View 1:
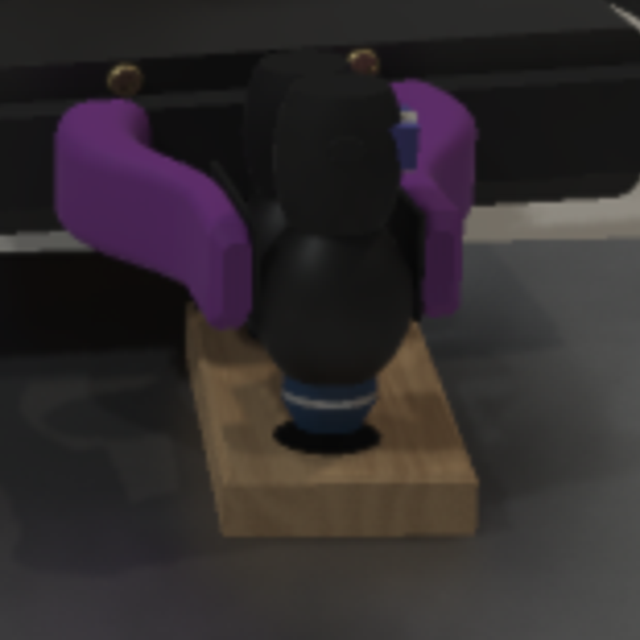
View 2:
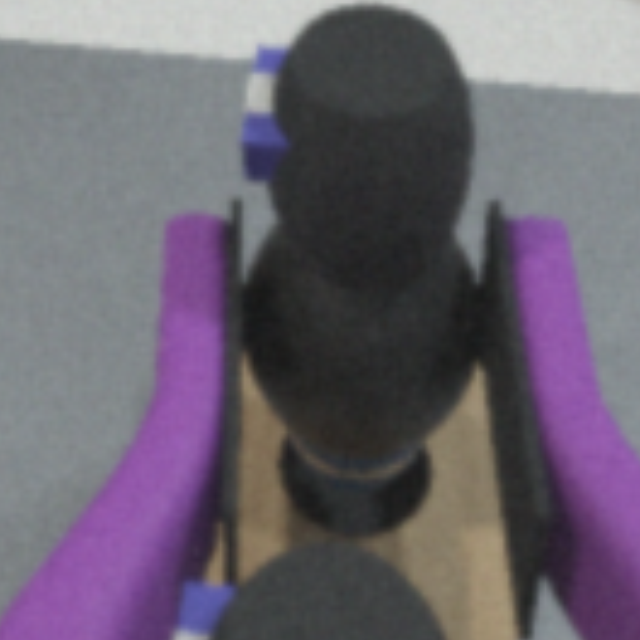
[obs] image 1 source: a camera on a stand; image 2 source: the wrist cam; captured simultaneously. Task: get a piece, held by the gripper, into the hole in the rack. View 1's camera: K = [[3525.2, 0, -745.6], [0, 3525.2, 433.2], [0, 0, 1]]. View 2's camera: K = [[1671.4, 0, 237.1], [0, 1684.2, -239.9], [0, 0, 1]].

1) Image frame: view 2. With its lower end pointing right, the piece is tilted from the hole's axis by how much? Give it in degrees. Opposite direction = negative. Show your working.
Lower end at (355,447)
30 mm back along its center line: (365,214)
If it were straight, that would be at (368,210)
The difference has a component of 2.9 px left
At about 12.47 px/mm, that's 2.9 / 12.47 = 0.2 mm
Its upper end leans asin(0.2 / 30) = 0° that way
=> 0
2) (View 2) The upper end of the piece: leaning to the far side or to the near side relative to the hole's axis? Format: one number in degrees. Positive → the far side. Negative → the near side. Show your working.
Lower end at (355,447)
30 mm back along its center line: (365,214)
If it were straight, that would be at (368,210)
The difference has a component of 4.7 px to the near side
At about 9.41 px/mm, that's 4.7 / 9.41 = 0.5 mm
Its upper end leans asin(0.5 / 30) = 1° that way, so its lower end points to the far side
=> -1
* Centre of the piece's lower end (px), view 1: (327,422)
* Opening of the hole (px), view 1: (326,435)
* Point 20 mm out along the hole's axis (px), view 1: (331,295)
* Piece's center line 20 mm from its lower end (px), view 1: (333,281)
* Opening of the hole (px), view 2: (355,465)
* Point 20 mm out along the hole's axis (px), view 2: (363,315)
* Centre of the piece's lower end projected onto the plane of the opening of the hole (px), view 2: (354,462)
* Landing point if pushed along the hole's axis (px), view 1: (327,436)
